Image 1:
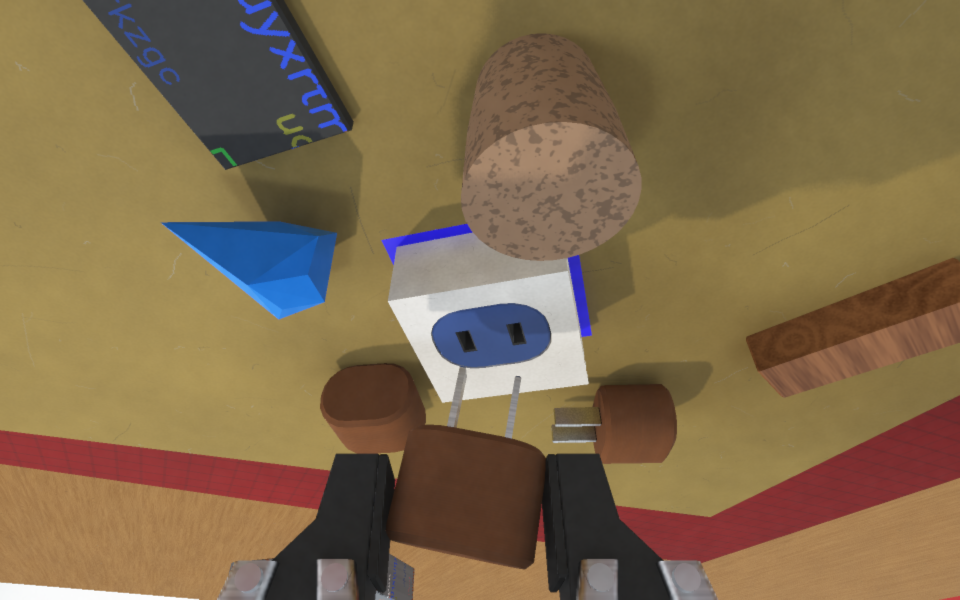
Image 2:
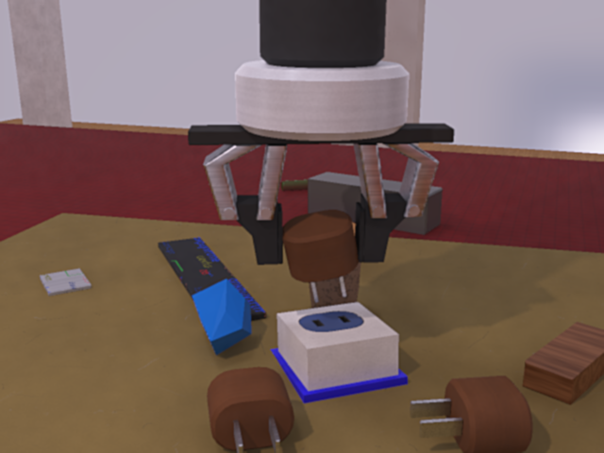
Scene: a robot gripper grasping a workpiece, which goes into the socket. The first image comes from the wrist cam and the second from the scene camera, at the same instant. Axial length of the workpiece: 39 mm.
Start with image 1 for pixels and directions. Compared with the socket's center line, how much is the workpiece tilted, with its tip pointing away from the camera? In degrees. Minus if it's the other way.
-16
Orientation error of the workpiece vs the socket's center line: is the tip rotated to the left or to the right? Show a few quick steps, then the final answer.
Tip at x=490, y=375
30 mm back along its center line: x=465, y=510
If it were straight, that would be at x=491, y=502
The difference has a component of 27.1 px to the left
At about 4.97 px/mm, that's 27.1 / 4.97 = 5.5 mm
Its rear end leans asin(5.5 / 30) = 11° that way, so its tip points to the right
Answer: right
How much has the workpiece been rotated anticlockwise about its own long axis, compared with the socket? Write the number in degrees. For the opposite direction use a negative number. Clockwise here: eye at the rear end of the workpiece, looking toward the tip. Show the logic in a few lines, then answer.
Across its tip, its midline runs from x=460, y=369 to x=520, y=380
Matched to the socket, that would run from x=461, y=372 to x=520, y=377
So it's rolled about 15° clockwise
Answer: -15
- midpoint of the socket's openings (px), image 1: x=491, y=338
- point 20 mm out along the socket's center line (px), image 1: x=491, y=407
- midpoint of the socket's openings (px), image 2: x=331, y=321
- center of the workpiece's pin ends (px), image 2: x=330, y=295
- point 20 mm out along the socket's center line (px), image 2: x=330, y=279
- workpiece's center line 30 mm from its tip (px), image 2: x=319, y=240
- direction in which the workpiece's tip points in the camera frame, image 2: [0.18, 0.85, 0.50]
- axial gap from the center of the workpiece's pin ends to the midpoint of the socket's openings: 11.8 mm
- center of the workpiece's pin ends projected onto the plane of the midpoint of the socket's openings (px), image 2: x=330, y=320
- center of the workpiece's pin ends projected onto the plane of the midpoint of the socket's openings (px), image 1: x=490, y=335
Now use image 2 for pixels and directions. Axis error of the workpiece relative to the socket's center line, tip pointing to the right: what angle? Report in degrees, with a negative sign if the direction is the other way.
8
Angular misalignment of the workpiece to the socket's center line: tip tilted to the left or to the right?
right
